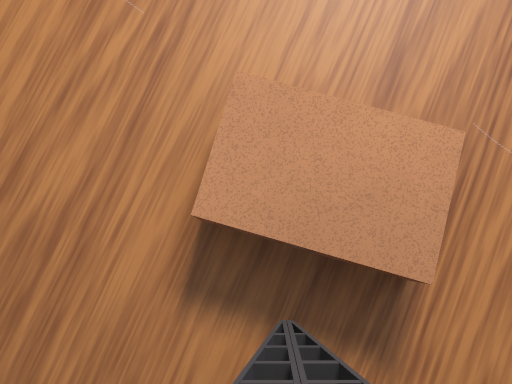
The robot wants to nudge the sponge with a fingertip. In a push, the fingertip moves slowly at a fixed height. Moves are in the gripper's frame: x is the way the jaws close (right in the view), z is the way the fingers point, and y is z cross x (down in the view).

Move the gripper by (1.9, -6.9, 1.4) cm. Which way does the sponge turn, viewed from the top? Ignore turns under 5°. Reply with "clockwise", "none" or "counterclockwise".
none

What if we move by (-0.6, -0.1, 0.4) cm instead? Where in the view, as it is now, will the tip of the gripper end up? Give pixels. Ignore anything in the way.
(270, 330)
